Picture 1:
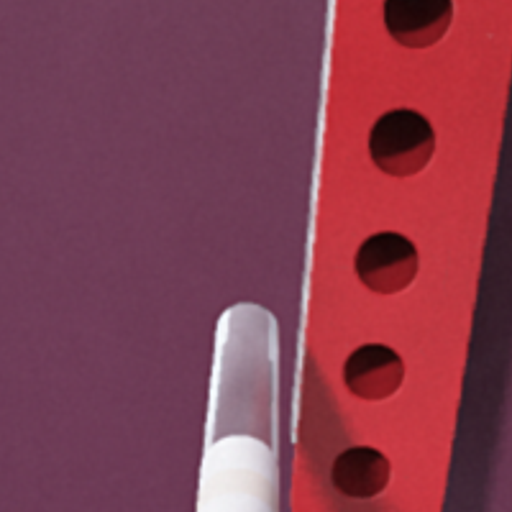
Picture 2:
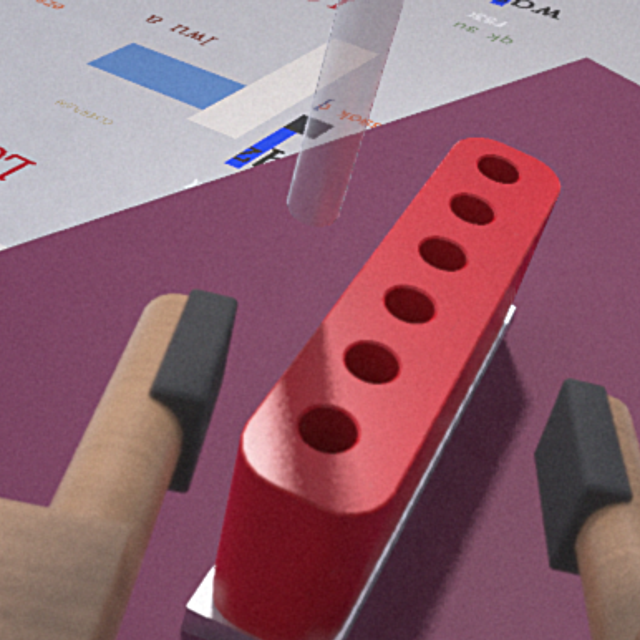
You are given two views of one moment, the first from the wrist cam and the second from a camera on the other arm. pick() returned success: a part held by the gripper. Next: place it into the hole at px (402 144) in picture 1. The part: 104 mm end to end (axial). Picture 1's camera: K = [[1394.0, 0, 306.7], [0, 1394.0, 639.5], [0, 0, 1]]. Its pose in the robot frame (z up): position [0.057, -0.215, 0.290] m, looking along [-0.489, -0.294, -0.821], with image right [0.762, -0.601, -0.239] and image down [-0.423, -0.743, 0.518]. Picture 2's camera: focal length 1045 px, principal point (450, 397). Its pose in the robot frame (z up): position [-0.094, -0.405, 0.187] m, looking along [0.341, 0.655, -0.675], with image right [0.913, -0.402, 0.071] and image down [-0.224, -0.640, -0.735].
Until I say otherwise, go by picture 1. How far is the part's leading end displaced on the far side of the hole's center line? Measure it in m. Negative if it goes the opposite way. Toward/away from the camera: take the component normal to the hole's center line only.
0.0272

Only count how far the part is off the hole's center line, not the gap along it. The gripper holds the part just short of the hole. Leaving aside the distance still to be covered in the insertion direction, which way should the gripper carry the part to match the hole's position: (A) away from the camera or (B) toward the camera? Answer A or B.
B

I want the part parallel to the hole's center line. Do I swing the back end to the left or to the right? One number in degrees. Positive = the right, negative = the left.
-2.5

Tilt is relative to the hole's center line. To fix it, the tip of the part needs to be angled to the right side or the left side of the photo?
It needs to be angled to the right side.
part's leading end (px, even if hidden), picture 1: (248, 331)
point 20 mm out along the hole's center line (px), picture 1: (405, 177)
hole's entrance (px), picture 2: (443, 253)
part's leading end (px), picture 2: (312, 210)
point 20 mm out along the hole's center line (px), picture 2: (468, 181)
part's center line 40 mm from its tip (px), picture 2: (364, 26)
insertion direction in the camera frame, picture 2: [-0.27, 0.66, 0.70]
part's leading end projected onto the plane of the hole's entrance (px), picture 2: (297, 278)
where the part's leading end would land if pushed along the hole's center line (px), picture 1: (254, 294)

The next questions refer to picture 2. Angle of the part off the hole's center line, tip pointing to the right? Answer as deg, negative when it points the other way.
-2.5

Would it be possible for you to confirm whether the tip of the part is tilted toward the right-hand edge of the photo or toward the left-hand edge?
It is tilted toward the left-hand edge.
